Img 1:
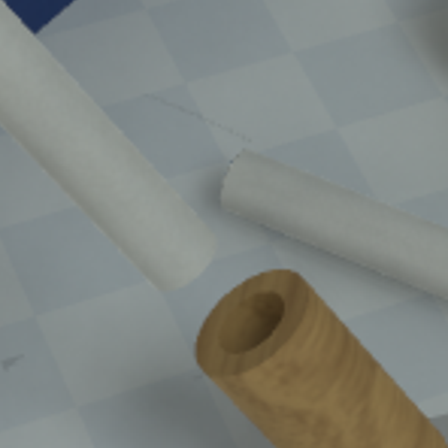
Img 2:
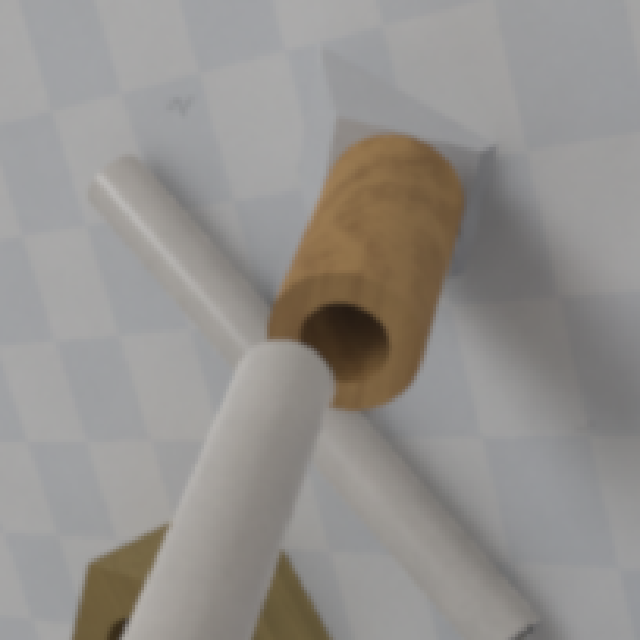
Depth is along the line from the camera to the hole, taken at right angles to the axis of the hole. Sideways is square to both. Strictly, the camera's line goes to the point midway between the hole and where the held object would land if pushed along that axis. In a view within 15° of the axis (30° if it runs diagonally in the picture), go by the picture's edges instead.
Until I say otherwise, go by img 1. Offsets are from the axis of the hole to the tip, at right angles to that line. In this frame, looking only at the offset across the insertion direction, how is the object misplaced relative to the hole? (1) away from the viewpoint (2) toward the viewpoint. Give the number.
2
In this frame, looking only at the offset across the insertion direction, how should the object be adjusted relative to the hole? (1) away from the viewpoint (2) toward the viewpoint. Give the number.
1
